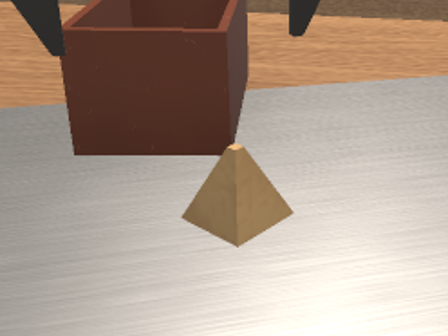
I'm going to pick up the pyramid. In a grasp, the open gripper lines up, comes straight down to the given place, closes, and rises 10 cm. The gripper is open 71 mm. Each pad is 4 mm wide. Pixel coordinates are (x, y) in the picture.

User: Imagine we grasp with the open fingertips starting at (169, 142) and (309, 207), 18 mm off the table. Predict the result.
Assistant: It's held firmly, and lifts cleanly.
